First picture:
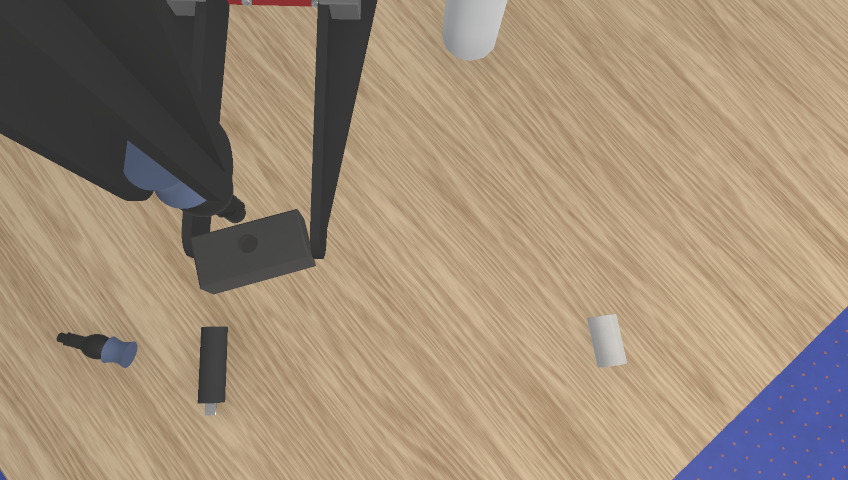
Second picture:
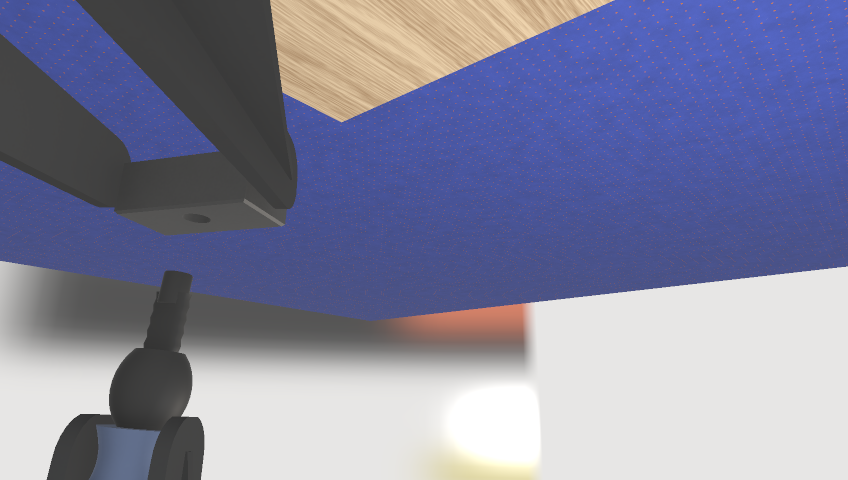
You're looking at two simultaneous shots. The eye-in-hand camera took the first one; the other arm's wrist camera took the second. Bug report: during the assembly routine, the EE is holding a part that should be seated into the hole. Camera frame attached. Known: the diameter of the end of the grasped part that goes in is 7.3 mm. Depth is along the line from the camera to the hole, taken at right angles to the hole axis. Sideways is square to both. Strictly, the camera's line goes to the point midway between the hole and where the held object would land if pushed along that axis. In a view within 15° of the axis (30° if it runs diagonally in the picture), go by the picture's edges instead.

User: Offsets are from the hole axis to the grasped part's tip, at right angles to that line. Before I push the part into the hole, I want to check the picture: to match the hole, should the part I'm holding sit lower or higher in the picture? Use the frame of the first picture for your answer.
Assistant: lower
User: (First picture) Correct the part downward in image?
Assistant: Yes
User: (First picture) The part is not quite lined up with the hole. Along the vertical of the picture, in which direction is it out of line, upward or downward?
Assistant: Upward
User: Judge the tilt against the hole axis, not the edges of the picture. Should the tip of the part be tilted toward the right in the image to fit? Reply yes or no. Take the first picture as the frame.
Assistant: no
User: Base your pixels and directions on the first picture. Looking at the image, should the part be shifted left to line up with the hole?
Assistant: Yes
